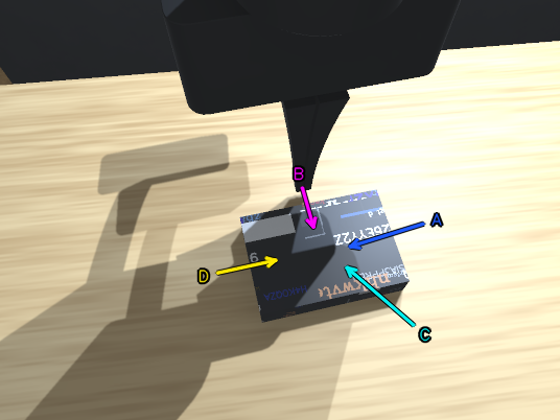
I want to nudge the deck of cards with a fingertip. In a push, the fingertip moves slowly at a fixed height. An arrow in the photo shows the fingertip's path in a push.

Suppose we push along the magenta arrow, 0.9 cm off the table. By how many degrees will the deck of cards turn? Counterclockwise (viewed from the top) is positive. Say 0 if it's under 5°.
0
